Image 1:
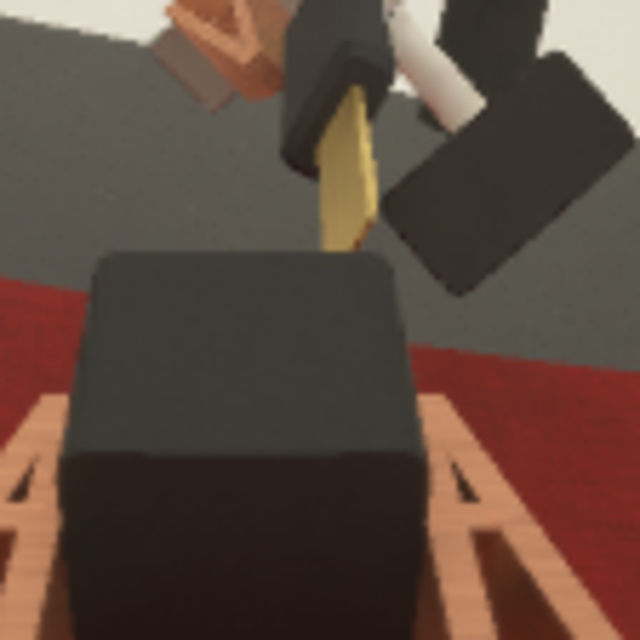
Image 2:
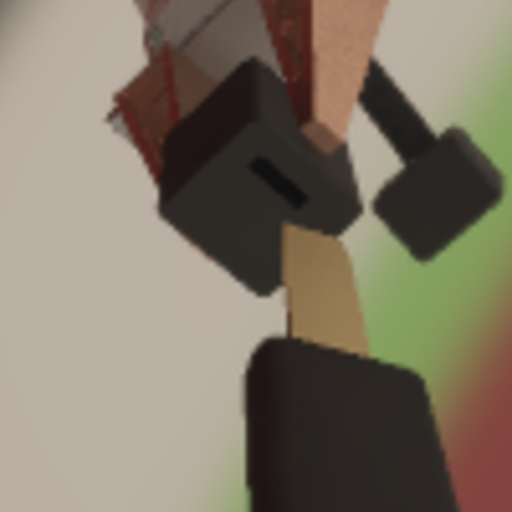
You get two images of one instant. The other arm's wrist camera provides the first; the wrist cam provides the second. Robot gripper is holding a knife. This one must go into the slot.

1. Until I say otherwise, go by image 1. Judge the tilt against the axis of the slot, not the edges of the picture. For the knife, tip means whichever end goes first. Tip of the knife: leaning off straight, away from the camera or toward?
Toward
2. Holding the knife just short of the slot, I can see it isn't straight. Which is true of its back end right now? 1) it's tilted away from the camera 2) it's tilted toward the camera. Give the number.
1
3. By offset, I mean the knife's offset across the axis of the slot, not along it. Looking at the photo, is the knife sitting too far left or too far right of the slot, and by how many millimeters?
Too far right, 6.1 mm
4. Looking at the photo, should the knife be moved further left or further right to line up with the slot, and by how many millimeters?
Further left, 6.1 mm
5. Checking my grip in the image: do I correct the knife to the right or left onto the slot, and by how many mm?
Left, 6.1 mm
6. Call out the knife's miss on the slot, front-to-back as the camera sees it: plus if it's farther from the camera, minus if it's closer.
+1.5 mm
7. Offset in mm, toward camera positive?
-1.5 mm
